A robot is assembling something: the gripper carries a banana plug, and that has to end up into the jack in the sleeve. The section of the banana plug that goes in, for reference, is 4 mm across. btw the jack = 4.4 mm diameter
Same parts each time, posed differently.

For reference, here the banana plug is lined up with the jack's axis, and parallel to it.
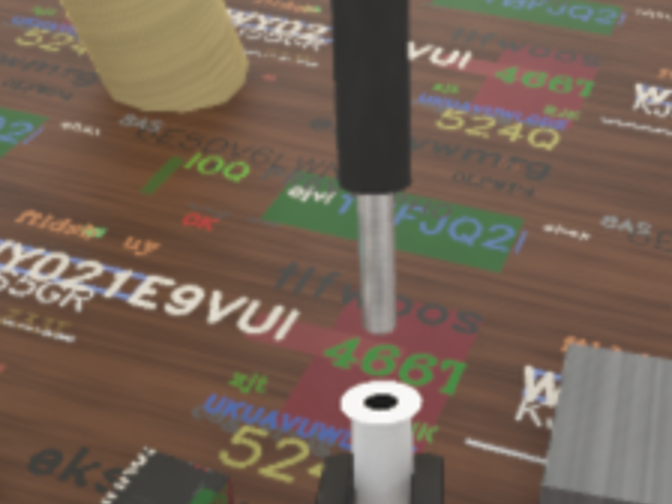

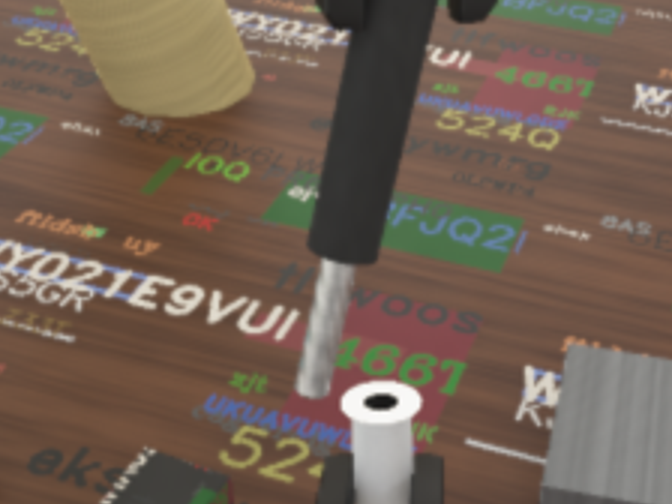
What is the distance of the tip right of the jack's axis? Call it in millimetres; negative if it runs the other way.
-8
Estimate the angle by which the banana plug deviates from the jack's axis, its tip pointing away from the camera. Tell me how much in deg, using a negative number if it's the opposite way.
-3
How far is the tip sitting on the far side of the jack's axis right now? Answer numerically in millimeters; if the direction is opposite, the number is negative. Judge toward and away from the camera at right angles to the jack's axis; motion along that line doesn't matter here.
-3
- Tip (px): (310, 393)
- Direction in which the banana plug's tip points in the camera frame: [-0.24, 0.90, 0.36]

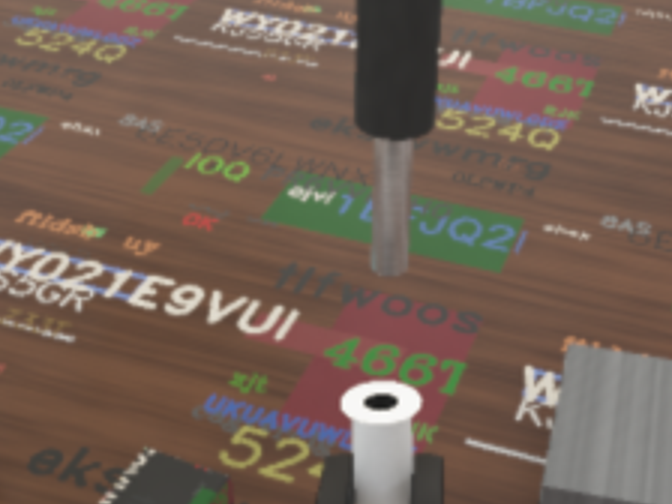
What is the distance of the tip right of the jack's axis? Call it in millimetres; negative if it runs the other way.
+1
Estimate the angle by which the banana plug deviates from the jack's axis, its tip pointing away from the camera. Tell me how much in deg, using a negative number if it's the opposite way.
+11
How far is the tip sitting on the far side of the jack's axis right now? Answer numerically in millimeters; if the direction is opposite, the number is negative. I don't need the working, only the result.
-5
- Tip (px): (389, 270)
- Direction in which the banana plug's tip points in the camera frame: [-0.06, 0.80, 0.60]

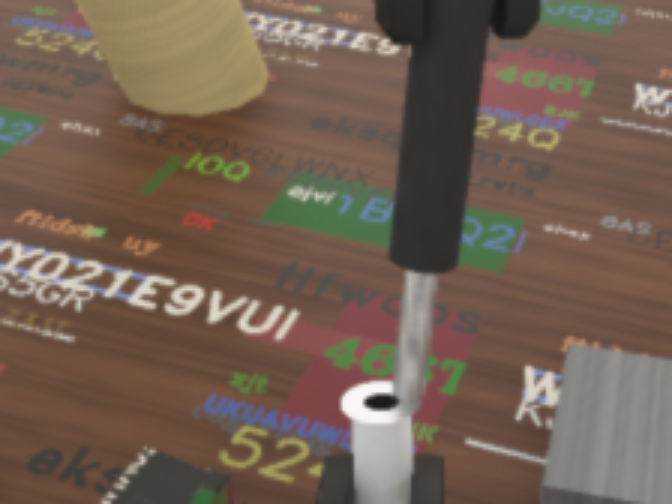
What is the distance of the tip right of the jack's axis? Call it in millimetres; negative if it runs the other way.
+3
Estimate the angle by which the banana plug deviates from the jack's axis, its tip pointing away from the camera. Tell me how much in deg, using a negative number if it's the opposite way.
0
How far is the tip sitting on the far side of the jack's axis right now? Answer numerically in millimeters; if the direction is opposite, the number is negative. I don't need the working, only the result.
+1
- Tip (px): (407, 395)
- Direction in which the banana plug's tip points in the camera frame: [-0.12, 0.90, 0.43]

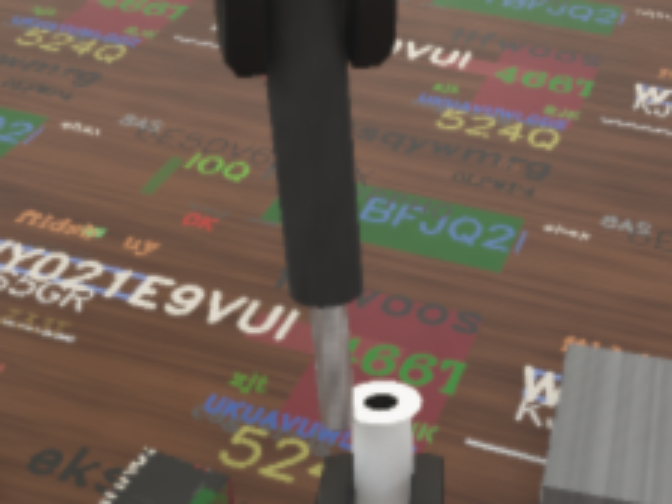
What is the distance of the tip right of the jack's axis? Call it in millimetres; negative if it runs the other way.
-5
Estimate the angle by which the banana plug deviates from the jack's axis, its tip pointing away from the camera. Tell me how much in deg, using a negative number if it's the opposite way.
+4
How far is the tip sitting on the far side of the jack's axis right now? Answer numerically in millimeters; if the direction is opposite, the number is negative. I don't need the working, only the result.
-5
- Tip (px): (338, 424)
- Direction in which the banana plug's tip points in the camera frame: [0.02, 0.86, 0.51]

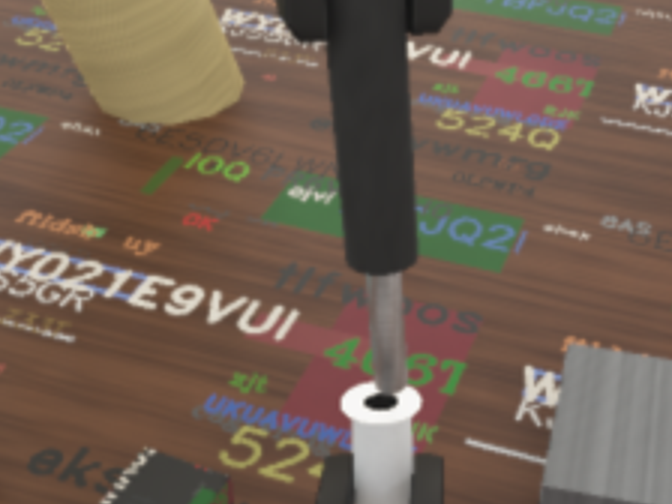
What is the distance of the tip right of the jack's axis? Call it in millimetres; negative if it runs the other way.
+1
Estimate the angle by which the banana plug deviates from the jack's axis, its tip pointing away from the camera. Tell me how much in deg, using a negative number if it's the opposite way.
+7
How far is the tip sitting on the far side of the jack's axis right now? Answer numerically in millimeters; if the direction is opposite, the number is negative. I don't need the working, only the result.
-1
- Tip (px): (391, 388)
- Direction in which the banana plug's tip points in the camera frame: [0.03, 0.84, 0.54]

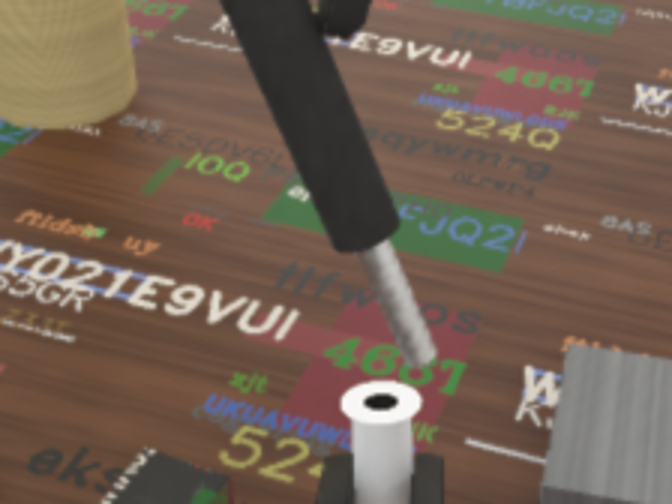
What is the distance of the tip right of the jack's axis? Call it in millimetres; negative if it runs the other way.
+5
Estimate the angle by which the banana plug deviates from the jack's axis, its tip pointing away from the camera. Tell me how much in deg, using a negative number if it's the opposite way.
+6
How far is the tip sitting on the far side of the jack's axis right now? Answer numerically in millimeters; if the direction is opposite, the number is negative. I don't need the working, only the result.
-1
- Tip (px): (422, 359)
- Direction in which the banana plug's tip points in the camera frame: [0.33, 0.80, 0.51]

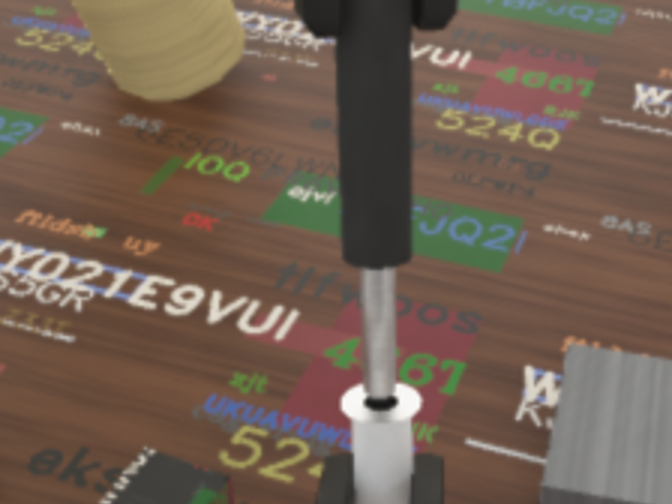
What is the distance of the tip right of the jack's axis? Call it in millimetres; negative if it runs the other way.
0
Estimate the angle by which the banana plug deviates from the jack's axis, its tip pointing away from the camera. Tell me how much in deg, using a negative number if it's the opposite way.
0
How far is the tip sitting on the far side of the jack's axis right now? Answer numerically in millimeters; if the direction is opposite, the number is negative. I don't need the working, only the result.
0
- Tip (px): (379, 393)
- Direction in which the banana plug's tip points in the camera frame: [-0.01, 0.90, 0.44]
